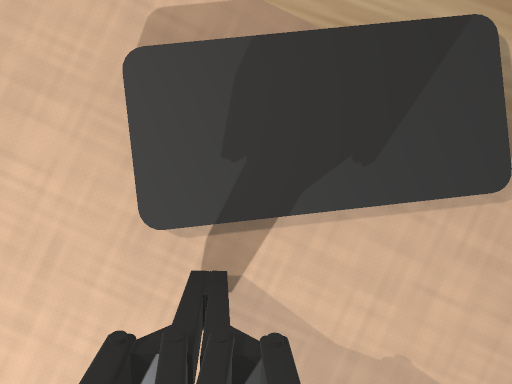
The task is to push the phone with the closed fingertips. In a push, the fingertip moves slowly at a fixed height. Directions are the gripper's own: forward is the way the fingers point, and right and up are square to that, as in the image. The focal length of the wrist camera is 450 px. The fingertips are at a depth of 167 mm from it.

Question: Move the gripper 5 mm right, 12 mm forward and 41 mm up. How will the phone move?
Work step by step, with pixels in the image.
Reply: The push goes from (209, 287) to (224, 171).
In the image, it goes mostly up.
The center of mass is at (318, 122).
The push's line passes left of the center of mass.
Pushing up, left of the center of mass, turns it clockwise.
Answer: It slides, and turns clockwise by about 15° (seen from above).

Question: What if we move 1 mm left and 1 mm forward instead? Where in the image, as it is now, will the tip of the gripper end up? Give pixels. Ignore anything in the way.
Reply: (206, 286)

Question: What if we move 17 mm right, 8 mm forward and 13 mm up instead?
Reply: (254, 247)

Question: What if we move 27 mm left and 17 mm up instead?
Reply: (134, 244)
